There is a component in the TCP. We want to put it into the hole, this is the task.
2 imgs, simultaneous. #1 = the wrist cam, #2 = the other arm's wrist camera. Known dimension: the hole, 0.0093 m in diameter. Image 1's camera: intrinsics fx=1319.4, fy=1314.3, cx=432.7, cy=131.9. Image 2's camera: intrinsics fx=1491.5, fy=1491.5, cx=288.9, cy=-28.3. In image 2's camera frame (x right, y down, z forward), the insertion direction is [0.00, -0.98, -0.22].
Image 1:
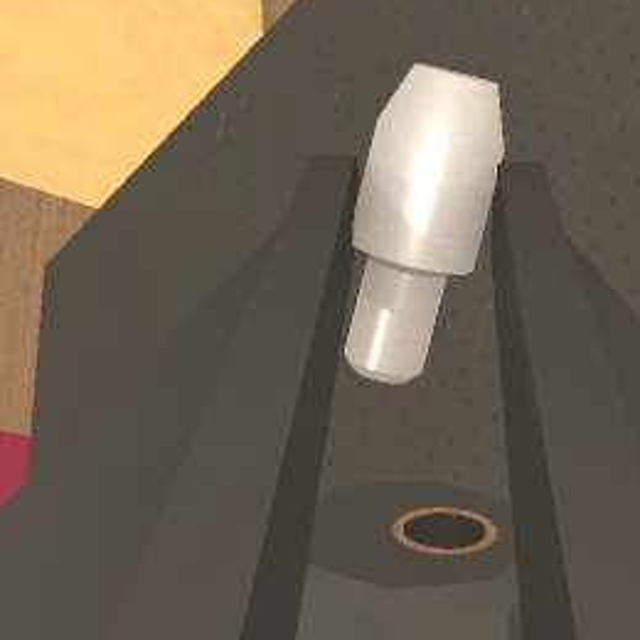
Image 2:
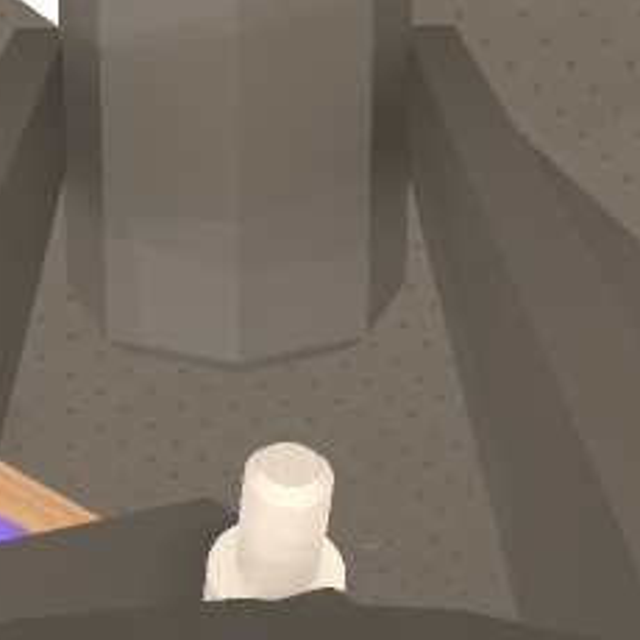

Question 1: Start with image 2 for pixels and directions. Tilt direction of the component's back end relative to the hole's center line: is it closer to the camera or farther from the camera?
Farther

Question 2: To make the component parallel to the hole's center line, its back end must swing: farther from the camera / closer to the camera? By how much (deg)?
11° closer

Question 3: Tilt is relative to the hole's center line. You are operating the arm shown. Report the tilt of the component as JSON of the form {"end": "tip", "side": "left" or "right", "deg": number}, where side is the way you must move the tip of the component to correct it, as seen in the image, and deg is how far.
{"end": "tip", "side": "left", "deg": 5}

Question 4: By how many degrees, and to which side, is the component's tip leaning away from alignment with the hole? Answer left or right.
5 degrees, right

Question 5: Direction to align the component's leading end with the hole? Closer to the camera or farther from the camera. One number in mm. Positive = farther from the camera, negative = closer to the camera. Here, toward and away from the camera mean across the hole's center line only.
4.1

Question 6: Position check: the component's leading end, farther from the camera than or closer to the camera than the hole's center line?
Closer

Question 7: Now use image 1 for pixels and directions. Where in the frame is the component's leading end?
(380, 373)

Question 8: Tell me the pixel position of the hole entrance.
(444, 530)

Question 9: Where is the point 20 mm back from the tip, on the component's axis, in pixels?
(423, 202)

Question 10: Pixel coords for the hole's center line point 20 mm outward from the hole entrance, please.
(450, 357)

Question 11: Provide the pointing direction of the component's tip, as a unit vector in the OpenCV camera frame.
[-0.24, 0.97, 0.09]

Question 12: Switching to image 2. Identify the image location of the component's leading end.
(290, 464)

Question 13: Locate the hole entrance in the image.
(215, 290)

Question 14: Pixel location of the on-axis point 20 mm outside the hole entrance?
(217, 471)

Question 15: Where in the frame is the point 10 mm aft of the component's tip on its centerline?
(280, 540)

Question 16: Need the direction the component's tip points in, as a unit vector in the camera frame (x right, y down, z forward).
[0.10, -0.91, -0.40]

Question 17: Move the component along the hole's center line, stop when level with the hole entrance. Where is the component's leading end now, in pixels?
(291, 308)

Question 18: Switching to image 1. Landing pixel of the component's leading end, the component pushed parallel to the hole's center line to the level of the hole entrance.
(376, 515)

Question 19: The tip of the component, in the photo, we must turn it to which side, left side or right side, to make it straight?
right
